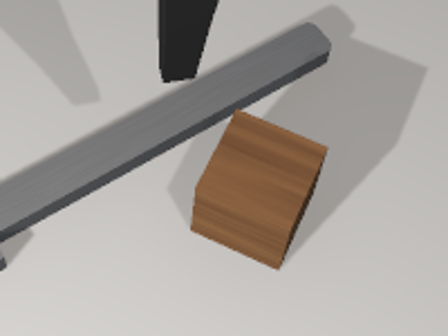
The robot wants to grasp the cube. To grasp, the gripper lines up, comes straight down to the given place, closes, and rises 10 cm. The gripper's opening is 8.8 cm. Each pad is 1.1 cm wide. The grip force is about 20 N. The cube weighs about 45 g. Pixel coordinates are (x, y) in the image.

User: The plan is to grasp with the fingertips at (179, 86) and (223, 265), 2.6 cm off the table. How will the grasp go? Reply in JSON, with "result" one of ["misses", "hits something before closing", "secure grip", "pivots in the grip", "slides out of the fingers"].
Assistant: {"result": "slides out of the fingers"}
